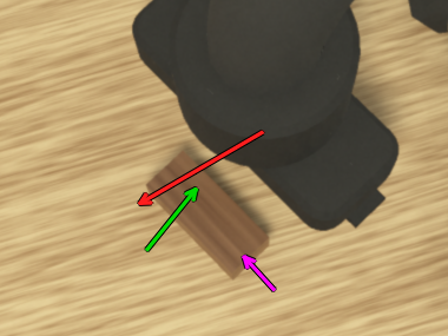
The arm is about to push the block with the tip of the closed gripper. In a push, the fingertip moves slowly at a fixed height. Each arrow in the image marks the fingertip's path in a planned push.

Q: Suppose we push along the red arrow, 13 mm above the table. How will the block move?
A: It slides, and turns counterclockwise by about 55° (seen from above).
